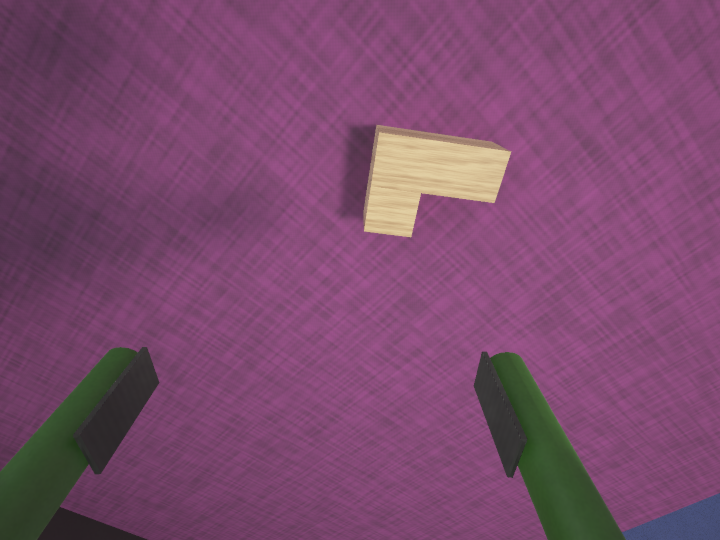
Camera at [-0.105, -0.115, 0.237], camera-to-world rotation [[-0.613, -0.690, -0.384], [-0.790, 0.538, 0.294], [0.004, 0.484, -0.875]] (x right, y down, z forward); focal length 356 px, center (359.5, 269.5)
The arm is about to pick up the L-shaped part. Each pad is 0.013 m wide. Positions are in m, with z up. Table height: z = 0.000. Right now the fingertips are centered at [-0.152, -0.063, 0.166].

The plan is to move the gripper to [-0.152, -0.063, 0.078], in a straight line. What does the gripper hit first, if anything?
Nothing

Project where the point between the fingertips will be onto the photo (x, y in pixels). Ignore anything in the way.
[335, 236]
